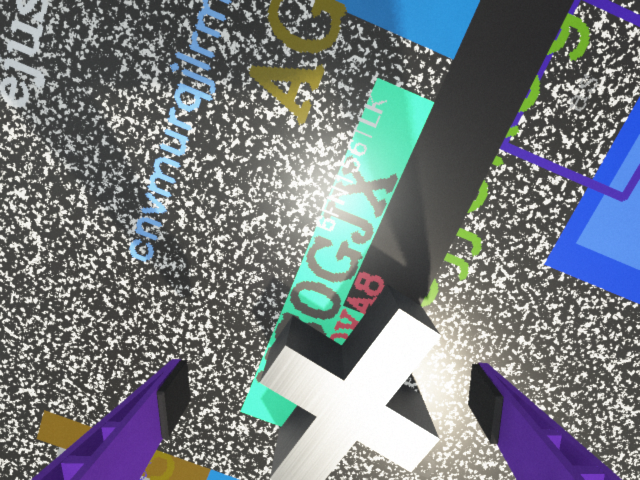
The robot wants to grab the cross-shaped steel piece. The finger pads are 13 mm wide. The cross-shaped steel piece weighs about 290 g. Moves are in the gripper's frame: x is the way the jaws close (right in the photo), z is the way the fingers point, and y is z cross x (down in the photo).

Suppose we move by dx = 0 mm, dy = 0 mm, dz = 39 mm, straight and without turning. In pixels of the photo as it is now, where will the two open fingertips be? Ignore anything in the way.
[228, 320] and [429, 322]

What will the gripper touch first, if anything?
The table
